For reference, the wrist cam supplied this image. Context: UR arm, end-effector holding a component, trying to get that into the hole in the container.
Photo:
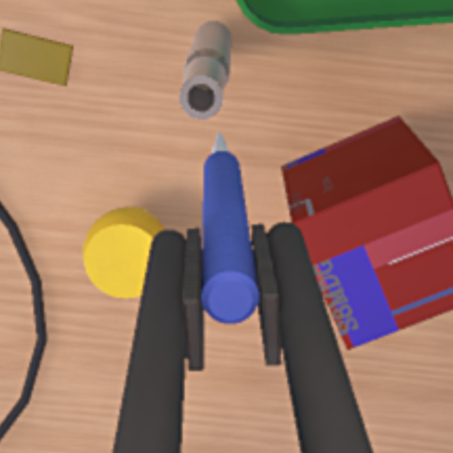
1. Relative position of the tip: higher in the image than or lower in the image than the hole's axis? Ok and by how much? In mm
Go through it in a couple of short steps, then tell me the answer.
Tip at (219,134), hole at (201,97)
Gap along the axis ≈ 13.1 mm
Pushed straight in, it lands at (220,124)
Its miss has a component of 26.3 px toward the bottom of the picture
Scale that way ≈ 3.69 px/mm
Offset = 26.3 / 3.69 = 7.1 mm
Final answer: lower, 7.1 mm
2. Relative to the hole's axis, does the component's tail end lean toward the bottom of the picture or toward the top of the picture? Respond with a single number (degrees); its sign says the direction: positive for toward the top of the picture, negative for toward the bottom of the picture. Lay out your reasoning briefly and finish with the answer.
Tip at (219,134)
50 mm back along its center line: (222,186)
If it were straight, that would be at (215,188)
The difference has a component of 2.8 px toward the top of the picture
At about 4.71 px/mm, that's 2.8 / 4.71 = 0.6 mm
Its tail end leans asin(0.6 / 50) = 1° that way, so its tip points toward the bottom of the picture
Final answer: +1
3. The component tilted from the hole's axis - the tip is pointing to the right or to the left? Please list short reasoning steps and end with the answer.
Tip at (219,134)
50 mm back along its center line: (222,186)
If it were straight, that would be at (215,188)
The difference has a component of 7.7 px to the right
At about 4.87 px/mm, that's 7.7 / 4.87 = 1.6 mm
Its tail end leans asin(1.6 / 50) = 2° that way, so its tip points to the left
Final answer: left
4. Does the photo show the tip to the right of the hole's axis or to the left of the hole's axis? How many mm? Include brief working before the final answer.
Tip at (219,134), hole at (201,97)
Gap along the axis ≈ 13.1 mm
Pushed straight in, it lands at (220,124)
Its miss has a component of 19.1 px to the right
Scale that way ≈ 3.69 px/mm
Offset = 19.1 / 3.69 = 5.2 mm
Final answer: right, 5.2 mm
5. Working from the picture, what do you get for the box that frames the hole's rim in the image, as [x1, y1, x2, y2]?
[187, 83, 215, 111]
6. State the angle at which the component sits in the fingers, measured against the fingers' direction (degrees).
0 degrees
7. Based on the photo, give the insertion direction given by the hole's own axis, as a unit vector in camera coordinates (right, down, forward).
[0.02, -0.38, 0.93]
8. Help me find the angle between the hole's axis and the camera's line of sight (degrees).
11 degrees
